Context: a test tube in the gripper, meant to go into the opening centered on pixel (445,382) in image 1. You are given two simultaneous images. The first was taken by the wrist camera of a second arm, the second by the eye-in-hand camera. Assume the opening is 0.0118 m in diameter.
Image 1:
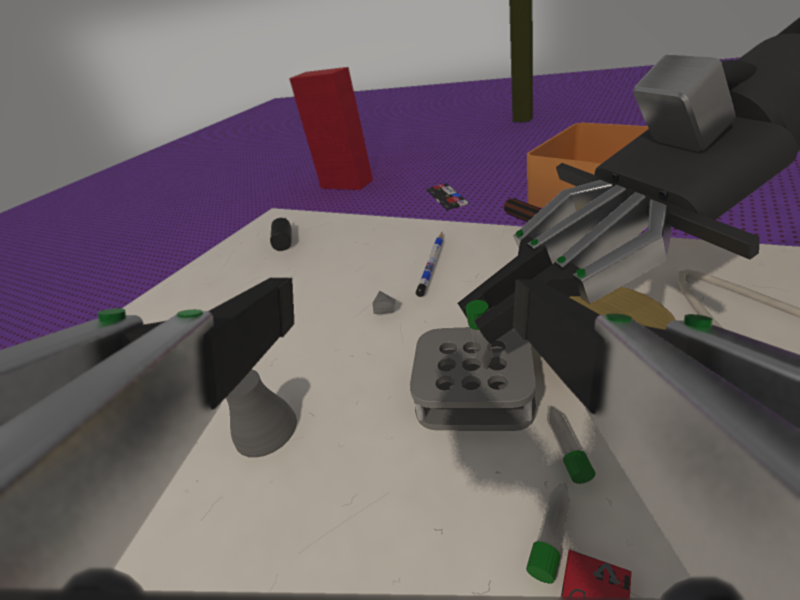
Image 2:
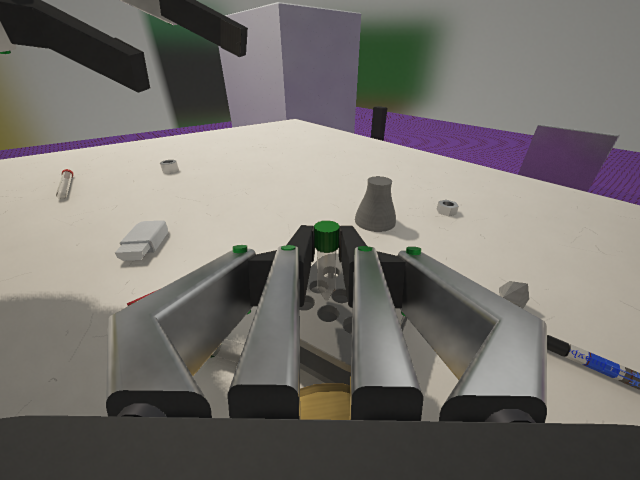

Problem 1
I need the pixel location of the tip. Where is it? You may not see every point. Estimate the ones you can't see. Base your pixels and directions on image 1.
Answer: (485, 367)
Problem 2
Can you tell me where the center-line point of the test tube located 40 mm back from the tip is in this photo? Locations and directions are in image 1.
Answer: (478, 317)
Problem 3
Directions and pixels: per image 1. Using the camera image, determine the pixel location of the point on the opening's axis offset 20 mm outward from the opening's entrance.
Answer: (441, 358)
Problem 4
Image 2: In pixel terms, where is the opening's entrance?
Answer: (331, 272)
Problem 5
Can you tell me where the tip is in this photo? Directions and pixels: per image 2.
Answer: (326, 298)
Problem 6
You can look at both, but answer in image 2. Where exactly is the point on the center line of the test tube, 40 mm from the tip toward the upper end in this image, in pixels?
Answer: (326, 239)
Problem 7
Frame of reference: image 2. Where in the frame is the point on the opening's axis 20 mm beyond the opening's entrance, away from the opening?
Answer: (331, 247)
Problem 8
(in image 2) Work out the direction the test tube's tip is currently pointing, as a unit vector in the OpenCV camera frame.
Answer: [0.00, 0.86, 0.51]
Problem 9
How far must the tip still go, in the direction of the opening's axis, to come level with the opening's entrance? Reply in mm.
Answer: 2.1 mm
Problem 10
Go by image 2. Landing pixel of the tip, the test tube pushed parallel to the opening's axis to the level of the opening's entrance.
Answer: (326, 301)
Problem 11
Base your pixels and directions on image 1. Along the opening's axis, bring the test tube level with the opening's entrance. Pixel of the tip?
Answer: (485, 369)
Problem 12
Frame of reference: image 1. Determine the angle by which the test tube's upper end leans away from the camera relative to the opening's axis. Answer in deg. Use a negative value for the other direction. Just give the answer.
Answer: -1
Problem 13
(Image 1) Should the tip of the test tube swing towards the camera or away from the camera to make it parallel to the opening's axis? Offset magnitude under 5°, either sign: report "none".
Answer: none
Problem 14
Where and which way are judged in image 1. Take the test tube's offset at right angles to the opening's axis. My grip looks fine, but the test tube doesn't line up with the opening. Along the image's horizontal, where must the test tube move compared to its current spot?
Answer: To the left of it.
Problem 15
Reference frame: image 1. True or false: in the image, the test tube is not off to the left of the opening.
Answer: True
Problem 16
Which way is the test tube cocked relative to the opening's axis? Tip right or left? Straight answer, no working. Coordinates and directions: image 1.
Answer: Right
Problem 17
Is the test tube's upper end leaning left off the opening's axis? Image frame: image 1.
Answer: Yes
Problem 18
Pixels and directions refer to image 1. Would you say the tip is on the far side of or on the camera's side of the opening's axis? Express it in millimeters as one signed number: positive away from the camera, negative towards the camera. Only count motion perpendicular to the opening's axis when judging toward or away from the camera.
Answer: +7.5
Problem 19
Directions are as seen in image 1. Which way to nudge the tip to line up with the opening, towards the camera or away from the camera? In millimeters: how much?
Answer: Towards, 7.5 mm
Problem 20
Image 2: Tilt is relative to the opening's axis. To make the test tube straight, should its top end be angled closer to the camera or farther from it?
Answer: It should be angled closer to the camera.
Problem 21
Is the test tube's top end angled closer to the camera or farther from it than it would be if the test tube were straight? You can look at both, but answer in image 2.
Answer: It's angled farther from the camera.
